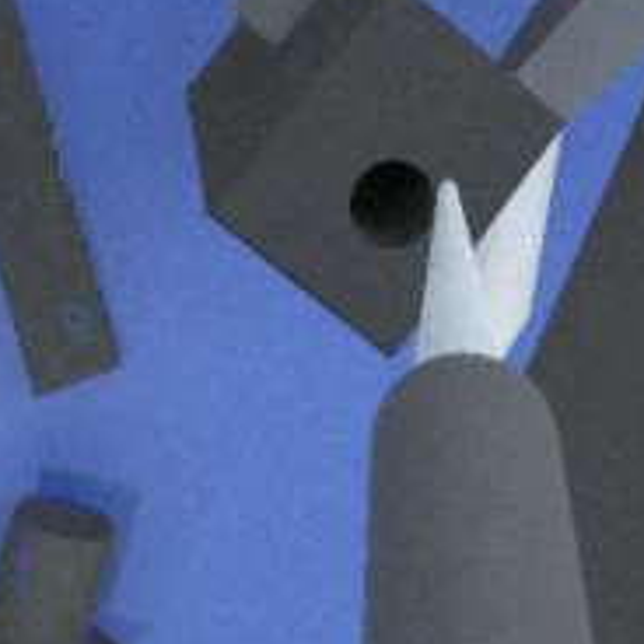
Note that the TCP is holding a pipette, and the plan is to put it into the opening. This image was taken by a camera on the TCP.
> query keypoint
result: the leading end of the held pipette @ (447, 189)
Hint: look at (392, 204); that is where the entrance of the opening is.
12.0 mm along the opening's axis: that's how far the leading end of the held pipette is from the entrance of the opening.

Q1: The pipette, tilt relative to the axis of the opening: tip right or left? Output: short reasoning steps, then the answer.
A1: Tip at (447, 189)
50 mm back along its center line: (464, 450)
If it were straight, that would be at (571, 361)
The difference has a component of 105.7 px left
At about 15.08 px/mm, that's 105.7 / 15.08 = 7.0 mm
Its back end leans asin(7.0 / 50) = 8° that way, so its tip points right
So: Right
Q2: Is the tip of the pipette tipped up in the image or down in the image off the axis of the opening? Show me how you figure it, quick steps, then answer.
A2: Tip at (447, 189)
50 mm back along its center line: (464, 450)
If it were straight, that would be at (571, 361)
The difference has a component of 88.0 px down in the image
At about 16.0 px/mm, that's 88.0 / 16.0 = 5.5 mm
Its back end leans asin(5.5 / 50) = 6° that way, so its tip points up in the image
So: Up
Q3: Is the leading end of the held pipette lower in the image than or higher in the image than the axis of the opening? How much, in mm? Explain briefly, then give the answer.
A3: Tip at (447, 189), opening at (392, 204)
Gap along the axis ≈ 12.0 mm
Pushed straight in, it lands at (427, 161)
Its miss has a component of 41.8 px up in the image
Scale that way ≈ 10.65 px/mm
Offset = 41.8 / 10.65 = 3.9 mm
So: Higher, 3.9 mm
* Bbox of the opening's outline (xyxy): [349, 159, 435, 249]
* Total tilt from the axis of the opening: 10 degrees
